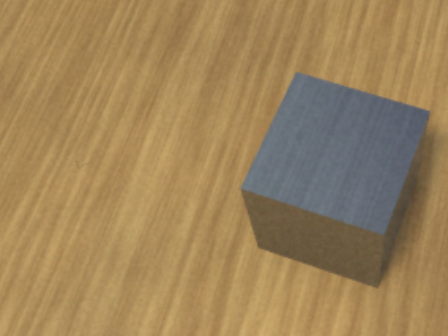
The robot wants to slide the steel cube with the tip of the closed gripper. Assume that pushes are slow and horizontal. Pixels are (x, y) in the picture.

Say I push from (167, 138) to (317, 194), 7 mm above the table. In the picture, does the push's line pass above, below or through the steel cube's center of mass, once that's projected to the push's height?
Through it

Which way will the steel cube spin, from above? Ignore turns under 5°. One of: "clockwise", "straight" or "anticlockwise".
straight
